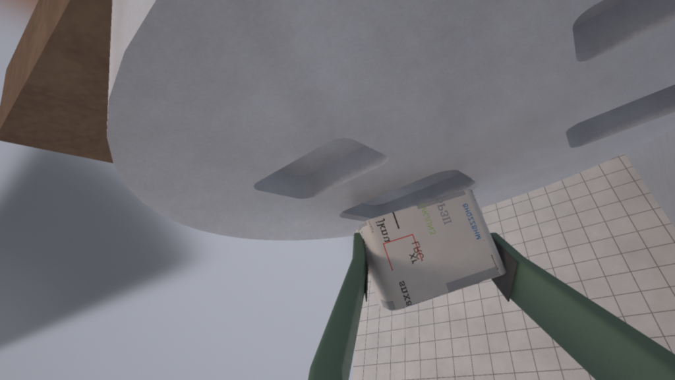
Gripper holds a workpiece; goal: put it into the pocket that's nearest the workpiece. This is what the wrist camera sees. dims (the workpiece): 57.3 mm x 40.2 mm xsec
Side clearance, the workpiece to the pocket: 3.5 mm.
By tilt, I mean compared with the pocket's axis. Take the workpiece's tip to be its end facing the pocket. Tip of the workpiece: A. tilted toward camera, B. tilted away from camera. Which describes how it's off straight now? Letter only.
A
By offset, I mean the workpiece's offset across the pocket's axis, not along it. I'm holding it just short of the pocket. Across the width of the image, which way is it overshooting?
To the left.
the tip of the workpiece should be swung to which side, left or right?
right
